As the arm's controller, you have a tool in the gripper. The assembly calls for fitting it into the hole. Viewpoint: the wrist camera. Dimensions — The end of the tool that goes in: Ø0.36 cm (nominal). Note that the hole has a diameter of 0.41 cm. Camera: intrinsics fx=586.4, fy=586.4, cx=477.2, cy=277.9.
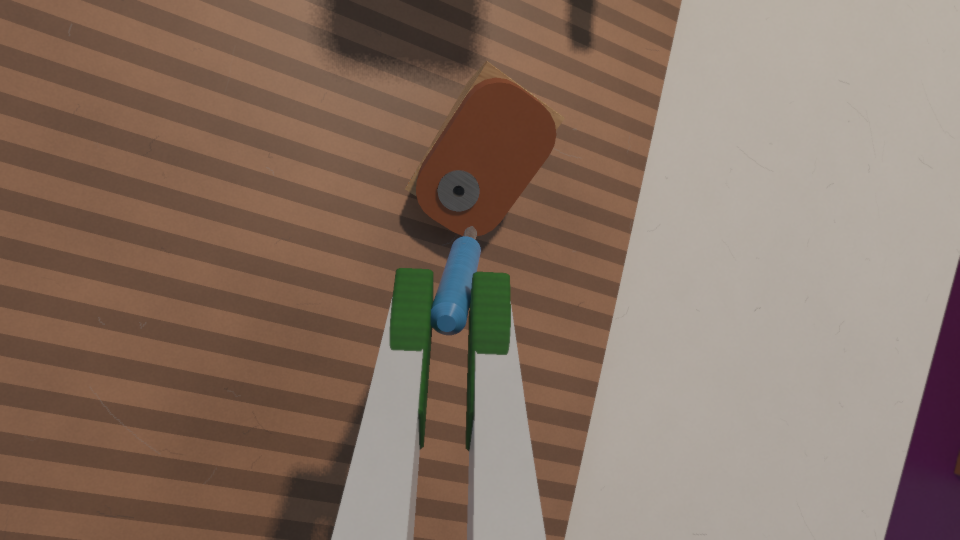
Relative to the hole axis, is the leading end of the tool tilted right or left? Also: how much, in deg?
Right, 7°
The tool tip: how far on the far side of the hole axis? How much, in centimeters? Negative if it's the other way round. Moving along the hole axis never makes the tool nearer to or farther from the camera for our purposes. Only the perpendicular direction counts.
+0.05
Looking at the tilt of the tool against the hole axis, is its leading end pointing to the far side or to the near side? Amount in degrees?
0°
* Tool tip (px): (472, 226)
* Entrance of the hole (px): (458, 191)
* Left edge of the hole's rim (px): (452, 191)
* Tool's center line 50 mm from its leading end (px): (451, 305)
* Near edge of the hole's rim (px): (458, 185)
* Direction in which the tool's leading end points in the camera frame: [0.08, -0.42, 0.91]
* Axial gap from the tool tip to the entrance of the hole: 3.49 cm
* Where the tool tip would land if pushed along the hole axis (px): (469, 192)
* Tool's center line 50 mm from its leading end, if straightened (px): (479, 306)
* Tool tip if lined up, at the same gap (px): (459, 225)
